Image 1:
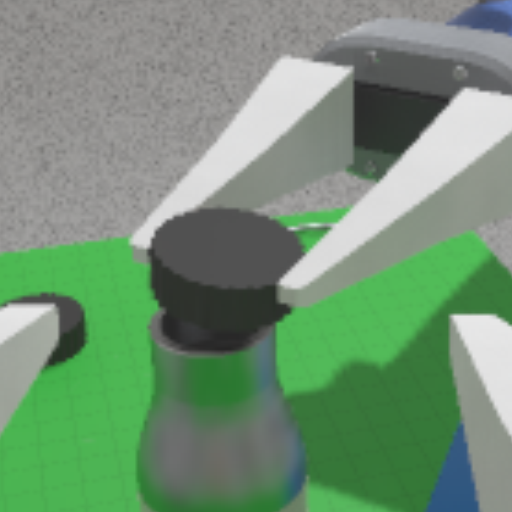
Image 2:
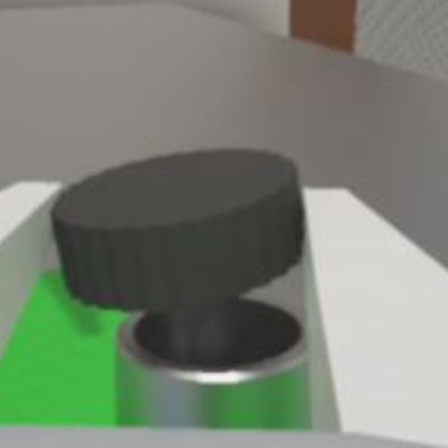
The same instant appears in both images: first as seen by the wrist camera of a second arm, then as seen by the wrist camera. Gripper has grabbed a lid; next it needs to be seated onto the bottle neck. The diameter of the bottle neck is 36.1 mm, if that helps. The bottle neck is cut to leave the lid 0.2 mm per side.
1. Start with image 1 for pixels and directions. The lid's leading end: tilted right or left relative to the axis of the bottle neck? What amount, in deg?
Left, 8°
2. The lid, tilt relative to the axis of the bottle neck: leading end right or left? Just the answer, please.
Left
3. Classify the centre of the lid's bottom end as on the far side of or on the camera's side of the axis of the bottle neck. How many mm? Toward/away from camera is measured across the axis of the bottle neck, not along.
Camera's side, 3.2 mm
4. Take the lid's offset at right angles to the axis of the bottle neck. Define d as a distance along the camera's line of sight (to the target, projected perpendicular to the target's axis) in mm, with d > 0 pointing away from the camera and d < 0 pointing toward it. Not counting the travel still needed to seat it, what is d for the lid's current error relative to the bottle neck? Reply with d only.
-3.2
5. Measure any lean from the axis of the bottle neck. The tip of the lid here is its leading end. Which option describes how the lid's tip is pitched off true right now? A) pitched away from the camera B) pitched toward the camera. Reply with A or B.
A
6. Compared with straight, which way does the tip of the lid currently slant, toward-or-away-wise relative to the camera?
Away from the camera
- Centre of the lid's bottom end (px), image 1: (225, 287)
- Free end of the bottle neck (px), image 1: (211, 320)
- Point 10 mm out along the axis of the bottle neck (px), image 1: (209, 290)
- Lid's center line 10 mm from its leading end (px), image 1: (228, 257)
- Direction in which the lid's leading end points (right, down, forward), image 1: [-0.14, 0.84, 0.53]
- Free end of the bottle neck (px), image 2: (218, 329)
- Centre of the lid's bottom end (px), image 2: (186, 260)
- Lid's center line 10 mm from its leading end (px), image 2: (177, 205)
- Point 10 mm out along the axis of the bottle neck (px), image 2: (218, 274)
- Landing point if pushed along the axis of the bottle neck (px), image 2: (186, 328)
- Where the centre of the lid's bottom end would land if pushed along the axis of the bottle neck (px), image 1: (227, 325)
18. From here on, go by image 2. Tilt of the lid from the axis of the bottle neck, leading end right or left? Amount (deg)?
Right, 9°
